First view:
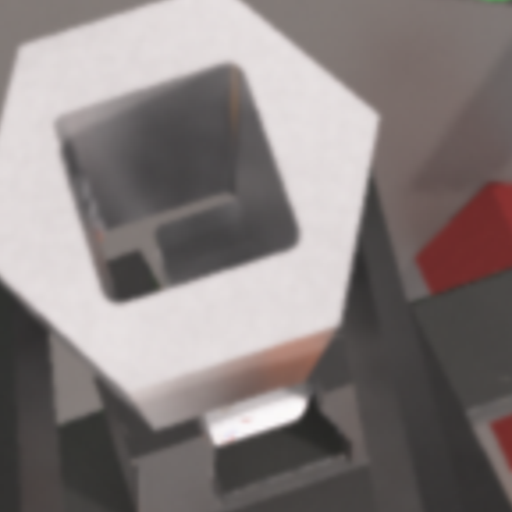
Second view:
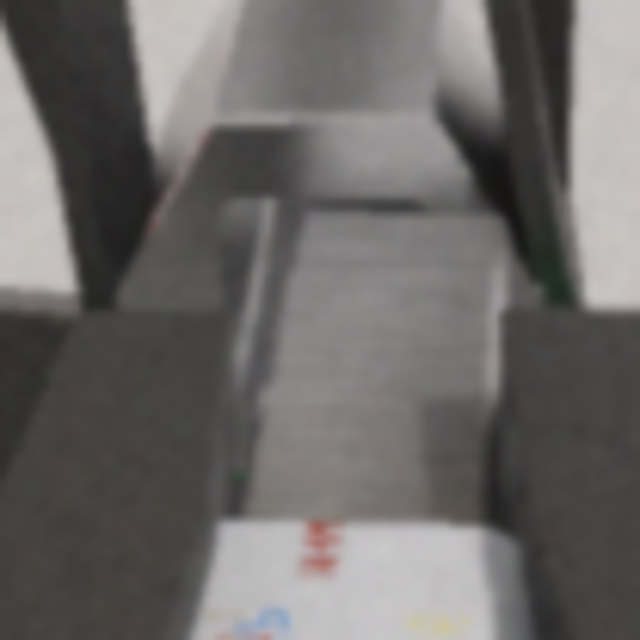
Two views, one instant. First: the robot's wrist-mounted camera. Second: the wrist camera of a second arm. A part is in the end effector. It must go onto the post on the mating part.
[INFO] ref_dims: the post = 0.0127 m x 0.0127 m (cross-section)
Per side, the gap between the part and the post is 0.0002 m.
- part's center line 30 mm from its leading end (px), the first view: (177, 205)
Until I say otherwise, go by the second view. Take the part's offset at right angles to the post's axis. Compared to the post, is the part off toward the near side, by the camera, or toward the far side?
Toward the far side, 0.9 mm.
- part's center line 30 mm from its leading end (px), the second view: (352, 126)
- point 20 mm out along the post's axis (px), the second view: (417, 198)
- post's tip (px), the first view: (239, 269)
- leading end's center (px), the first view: (187, 279)
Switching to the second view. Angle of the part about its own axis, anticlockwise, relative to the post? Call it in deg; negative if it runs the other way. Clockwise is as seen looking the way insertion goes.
-1
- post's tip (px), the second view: (403, 312)
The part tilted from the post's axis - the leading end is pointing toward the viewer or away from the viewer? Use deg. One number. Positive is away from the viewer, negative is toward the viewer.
+2
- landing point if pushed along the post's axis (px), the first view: (188, 284)
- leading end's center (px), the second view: (327, 299)
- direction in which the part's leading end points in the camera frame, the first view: [0.06, 0.24, 0.97]
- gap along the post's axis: 2.2 mm
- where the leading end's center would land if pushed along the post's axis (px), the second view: (324, 313)
